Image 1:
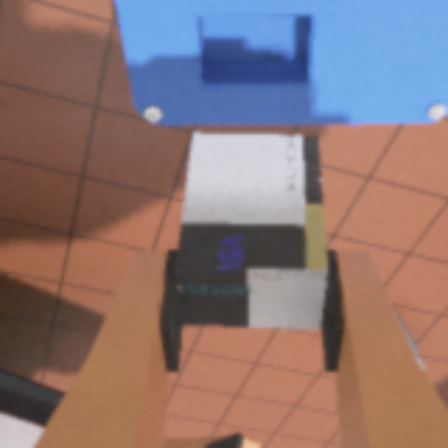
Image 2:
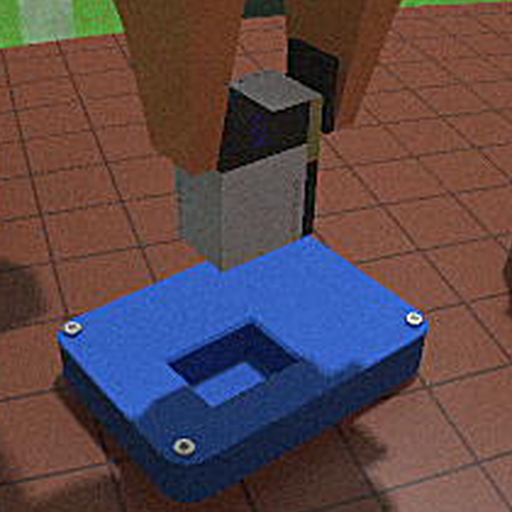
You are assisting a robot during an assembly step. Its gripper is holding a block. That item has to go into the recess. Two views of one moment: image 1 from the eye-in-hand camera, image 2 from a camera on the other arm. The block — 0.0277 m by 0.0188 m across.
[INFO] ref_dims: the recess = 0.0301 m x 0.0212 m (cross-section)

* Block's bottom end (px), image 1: (256, 165)
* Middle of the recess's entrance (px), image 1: (254, 53)
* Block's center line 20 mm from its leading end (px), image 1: (253, 230)
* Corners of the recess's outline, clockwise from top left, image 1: (196, 19), (311, 18), (308, 85), (202, 86)
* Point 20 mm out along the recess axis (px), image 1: (253, 96)
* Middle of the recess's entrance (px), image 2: (233, 359)
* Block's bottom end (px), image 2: (245, 234)
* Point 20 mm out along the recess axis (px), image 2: (234, 303)
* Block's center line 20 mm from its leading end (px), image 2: (247, 164)
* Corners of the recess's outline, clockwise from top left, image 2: (166, 360), (251, 319), (298, 358), (212, 404)
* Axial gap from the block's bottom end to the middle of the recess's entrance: 43.1 mm
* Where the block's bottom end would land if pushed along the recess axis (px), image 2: (241, 363)
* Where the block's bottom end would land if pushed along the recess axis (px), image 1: (258, 62)

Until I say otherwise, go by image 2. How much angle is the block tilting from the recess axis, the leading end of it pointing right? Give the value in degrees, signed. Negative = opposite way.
0

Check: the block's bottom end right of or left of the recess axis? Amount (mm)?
Right, 2.5 mm

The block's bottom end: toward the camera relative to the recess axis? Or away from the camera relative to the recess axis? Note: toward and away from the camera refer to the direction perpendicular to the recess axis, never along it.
Toward

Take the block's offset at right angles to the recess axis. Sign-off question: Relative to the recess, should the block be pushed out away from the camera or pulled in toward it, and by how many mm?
Out away from the camera, 1.6 mm

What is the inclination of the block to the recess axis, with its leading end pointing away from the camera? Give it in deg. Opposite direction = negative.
1

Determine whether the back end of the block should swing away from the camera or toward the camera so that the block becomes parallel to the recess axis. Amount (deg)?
Away, 1 degree

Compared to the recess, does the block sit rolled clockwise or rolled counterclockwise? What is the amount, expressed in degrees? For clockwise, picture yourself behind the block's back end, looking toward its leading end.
Clockwise, 1 degree
